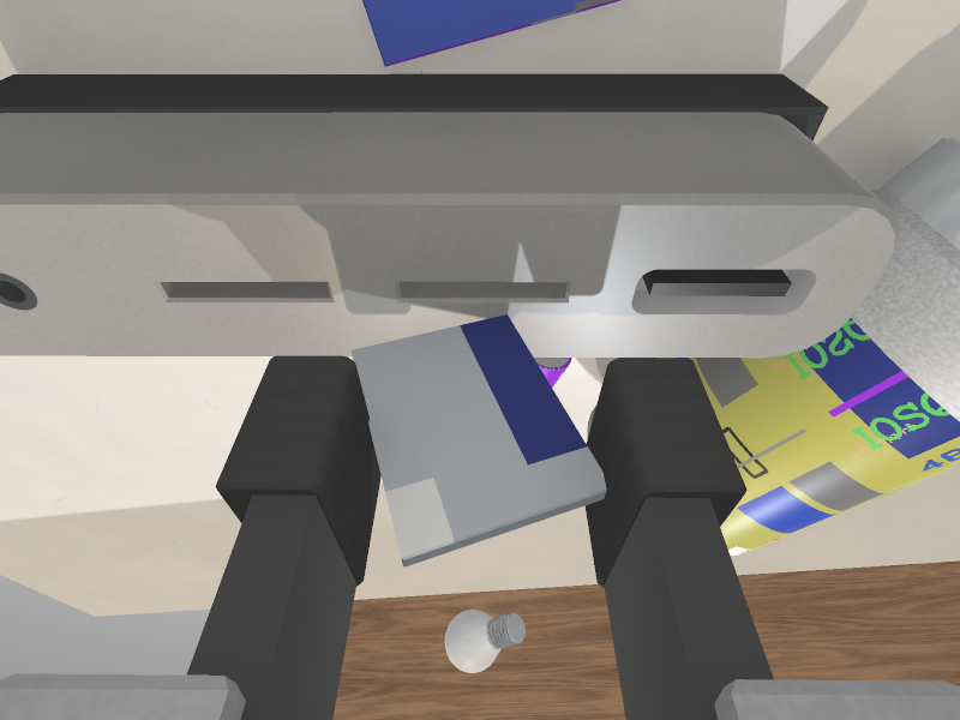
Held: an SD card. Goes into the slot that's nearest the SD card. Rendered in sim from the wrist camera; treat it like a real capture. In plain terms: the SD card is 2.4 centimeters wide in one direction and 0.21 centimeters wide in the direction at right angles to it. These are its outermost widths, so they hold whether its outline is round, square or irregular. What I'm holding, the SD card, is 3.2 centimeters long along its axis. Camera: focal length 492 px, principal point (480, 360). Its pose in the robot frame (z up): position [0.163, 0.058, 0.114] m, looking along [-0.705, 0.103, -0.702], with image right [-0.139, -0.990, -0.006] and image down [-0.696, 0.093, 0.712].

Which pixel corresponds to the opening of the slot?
(482, 292)

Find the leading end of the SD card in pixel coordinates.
(432, 335)

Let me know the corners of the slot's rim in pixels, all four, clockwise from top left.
(398, 284), (567, 284), (565, 300), (400, 300)

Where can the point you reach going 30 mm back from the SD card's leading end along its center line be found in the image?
(505, 510)

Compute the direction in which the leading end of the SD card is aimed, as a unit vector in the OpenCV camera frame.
[-0.33, -0.67, 0.66]

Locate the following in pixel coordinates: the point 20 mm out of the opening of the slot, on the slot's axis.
(482, 395)

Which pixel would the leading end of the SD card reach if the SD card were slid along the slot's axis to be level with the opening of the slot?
(434, 317)

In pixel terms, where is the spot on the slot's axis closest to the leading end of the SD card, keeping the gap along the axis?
(482, 310)

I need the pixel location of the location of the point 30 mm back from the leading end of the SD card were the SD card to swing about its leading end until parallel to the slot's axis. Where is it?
(411, 525)

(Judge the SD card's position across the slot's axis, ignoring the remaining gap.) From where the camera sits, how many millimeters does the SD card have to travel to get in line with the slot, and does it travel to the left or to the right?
7 mm, to the right

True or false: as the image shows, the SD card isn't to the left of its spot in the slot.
False

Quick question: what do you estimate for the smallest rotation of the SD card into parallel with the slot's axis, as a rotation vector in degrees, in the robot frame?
[-20, 3, 0]

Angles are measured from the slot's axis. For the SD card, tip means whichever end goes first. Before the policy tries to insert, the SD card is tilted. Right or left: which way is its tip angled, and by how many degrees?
Left, 20 degrees

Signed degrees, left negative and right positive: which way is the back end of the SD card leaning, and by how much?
+20°

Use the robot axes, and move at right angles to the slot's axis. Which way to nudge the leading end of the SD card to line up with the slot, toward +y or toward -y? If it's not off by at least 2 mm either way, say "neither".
-y

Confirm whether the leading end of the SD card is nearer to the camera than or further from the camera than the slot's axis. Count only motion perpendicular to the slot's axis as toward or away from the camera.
further

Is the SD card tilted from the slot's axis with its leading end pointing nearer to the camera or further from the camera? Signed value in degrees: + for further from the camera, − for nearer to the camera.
2

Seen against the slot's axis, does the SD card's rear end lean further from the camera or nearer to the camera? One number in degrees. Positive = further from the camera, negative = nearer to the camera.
-2

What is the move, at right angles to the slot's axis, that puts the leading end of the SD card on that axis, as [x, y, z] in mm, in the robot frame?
[3.9, -8.2, 0.0]
